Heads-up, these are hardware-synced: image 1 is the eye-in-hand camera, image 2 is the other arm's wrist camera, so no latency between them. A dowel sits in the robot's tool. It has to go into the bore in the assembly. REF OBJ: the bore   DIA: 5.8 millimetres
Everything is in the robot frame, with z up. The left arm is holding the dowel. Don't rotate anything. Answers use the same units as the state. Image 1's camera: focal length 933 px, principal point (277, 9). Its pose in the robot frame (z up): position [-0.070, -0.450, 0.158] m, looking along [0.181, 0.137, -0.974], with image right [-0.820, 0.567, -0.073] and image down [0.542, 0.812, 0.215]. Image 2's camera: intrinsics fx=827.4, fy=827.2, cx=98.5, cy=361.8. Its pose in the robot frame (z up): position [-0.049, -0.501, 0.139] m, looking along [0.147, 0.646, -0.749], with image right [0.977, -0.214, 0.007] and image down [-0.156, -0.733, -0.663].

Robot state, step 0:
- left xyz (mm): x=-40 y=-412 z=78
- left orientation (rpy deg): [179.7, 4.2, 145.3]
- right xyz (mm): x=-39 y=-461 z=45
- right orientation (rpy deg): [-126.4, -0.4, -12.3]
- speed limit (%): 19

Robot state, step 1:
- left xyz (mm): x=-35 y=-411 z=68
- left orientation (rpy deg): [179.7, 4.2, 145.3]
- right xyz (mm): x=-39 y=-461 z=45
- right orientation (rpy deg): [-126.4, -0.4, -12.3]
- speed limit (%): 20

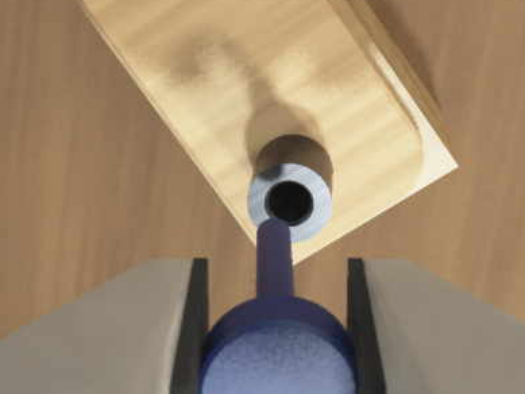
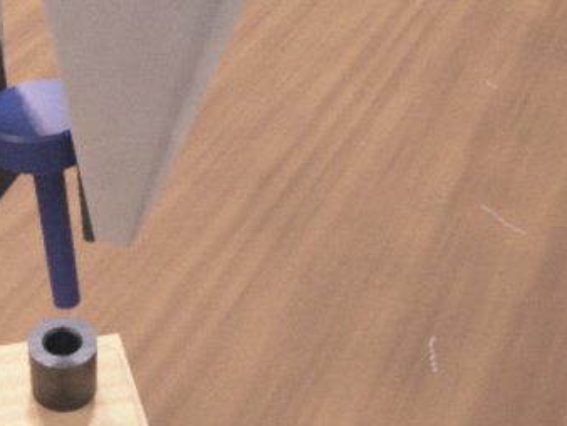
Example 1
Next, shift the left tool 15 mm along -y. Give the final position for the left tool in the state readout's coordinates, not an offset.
x=-35 y=-426 z=68
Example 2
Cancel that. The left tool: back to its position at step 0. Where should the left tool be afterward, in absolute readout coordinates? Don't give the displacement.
x=-40 y=-412 z=78
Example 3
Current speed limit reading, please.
20%
